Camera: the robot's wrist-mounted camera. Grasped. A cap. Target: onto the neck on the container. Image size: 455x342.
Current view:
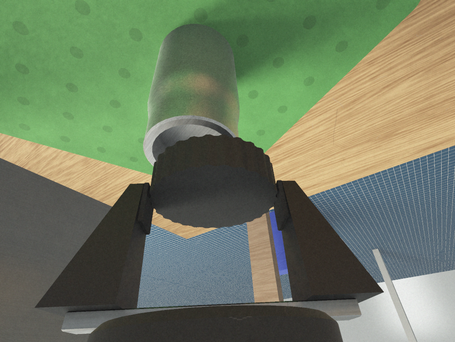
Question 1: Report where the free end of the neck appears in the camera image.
x=192, y=154
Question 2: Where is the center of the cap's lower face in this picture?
x=213, y=175
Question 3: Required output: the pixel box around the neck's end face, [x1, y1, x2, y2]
[144, 118, 238, 180]
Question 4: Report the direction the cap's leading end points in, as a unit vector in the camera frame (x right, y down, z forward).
[-0.05, -0.81, 0.58]
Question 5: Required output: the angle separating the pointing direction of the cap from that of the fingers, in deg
2
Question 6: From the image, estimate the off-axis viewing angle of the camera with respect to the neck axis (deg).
49
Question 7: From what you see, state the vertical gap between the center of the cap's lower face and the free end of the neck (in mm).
18
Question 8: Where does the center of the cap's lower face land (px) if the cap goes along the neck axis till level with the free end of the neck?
x=213, y=149
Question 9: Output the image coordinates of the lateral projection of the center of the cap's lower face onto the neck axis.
x=191, y=179
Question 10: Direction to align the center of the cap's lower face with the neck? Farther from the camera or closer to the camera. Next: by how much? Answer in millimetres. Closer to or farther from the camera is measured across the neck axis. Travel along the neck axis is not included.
4 mm farther
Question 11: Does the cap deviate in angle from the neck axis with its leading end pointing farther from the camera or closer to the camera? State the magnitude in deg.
2° closer
